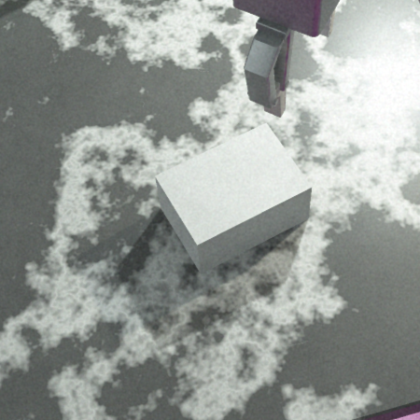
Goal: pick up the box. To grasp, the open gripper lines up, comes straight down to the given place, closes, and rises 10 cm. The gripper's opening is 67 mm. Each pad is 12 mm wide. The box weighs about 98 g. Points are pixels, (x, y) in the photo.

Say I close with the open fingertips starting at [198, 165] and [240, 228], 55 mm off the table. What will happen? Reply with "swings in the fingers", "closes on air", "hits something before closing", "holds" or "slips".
closes on air
